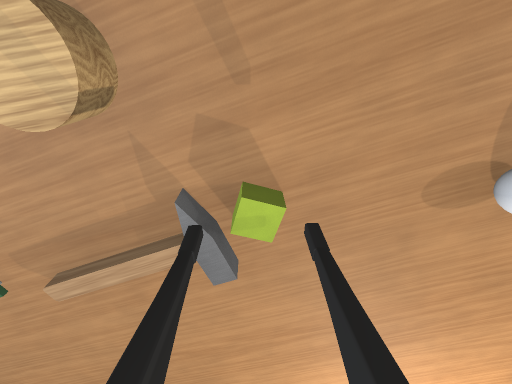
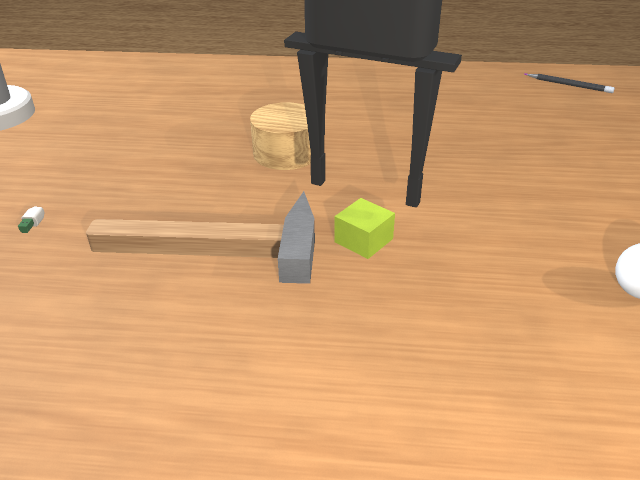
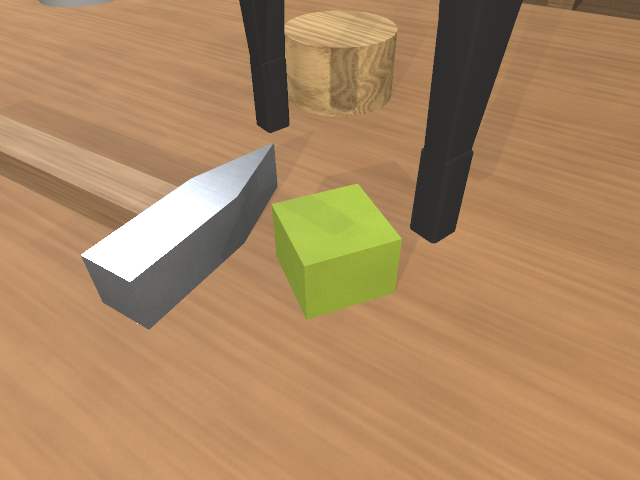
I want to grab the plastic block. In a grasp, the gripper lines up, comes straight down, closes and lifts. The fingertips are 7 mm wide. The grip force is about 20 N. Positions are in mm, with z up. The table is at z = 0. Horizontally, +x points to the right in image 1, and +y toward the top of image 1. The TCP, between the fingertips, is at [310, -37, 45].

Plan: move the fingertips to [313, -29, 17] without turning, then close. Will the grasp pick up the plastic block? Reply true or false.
true

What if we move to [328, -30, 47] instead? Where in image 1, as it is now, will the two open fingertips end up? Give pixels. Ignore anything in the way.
[227, 222] and [332, 220]
